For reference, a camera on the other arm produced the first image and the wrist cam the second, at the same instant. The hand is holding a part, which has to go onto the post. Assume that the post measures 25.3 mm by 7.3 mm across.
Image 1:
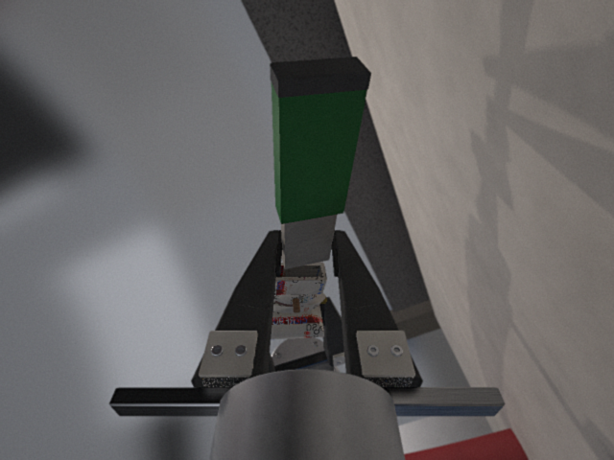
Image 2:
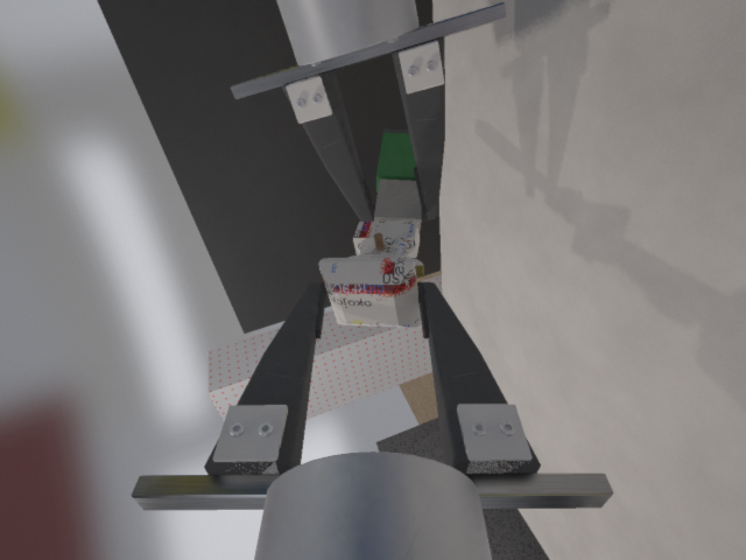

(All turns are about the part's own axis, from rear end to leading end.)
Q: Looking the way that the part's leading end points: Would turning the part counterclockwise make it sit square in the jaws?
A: no
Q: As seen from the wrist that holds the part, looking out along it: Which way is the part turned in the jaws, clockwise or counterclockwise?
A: counterclockwise
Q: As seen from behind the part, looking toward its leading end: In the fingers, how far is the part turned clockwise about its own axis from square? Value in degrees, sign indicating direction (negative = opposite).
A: -9
